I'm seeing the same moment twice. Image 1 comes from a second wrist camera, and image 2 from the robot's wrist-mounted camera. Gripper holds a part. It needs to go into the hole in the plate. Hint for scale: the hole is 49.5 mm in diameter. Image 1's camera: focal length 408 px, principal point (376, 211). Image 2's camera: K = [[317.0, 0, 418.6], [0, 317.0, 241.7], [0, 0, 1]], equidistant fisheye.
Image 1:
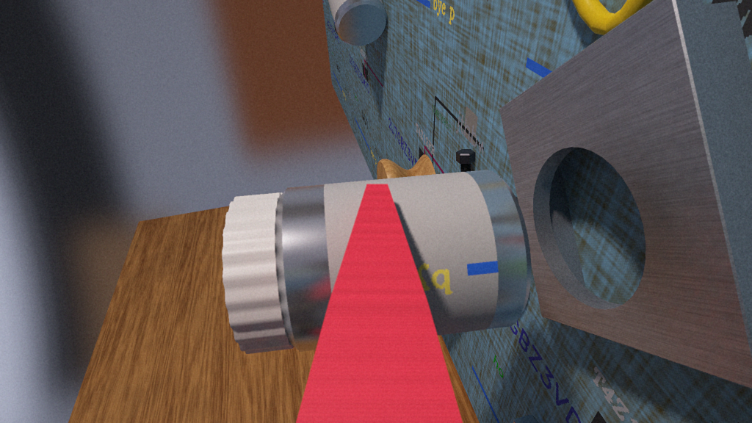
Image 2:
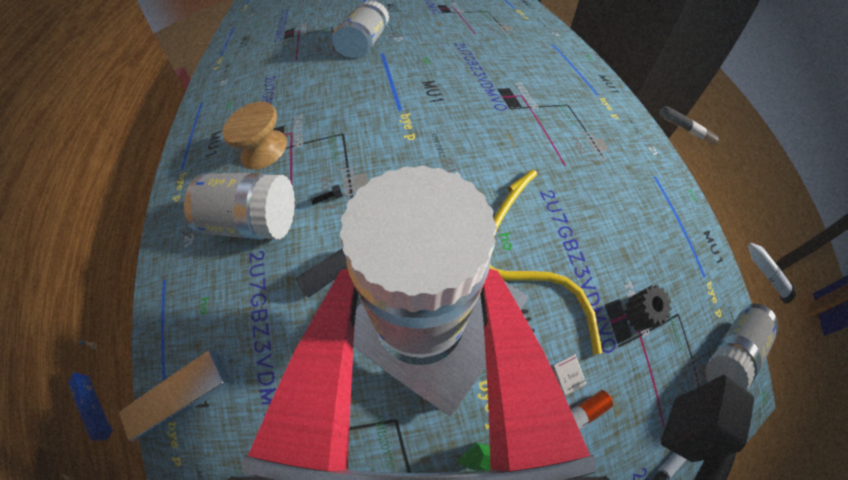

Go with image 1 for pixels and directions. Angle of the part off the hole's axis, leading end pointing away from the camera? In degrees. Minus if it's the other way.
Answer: -4

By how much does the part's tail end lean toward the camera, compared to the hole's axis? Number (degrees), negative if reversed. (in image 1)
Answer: -4
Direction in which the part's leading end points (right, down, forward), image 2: [0.01, 0.53, 0.85]
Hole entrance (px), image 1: (578, 228)

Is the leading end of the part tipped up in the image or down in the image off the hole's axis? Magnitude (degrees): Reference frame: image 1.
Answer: Down, 6 deg

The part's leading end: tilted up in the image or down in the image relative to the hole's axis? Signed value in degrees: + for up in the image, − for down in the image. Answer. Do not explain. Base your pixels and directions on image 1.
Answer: -6
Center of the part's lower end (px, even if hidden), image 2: (419, 311)
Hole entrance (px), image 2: (420, 321)
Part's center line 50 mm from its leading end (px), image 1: (328, 264)
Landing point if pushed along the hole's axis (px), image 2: (419, 321)
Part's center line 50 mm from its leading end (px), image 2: (418, 261)
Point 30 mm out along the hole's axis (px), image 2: (420, 309)
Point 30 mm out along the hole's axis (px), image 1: (487, 247)
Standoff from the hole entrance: 26.7 mm
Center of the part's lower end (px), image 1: (498, 246)
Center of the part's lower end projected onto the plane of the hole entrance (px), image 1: (579, 229)
